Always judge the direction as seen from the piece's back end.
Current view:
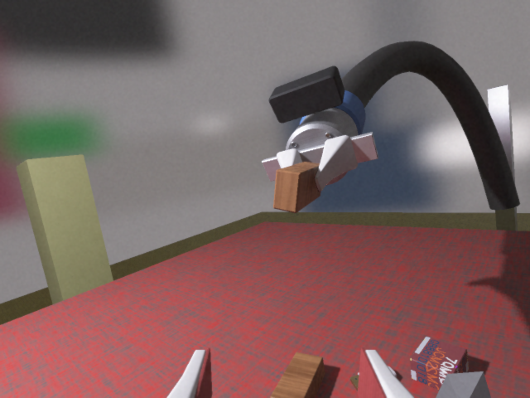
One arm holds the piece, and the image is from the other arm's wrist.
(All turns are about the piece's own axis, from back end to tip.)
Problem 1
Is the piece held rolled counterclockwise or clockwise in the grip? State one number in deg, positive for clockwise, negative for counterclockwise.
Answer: -19.5
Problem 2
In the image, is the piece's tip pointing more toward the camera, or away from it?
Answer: Toward
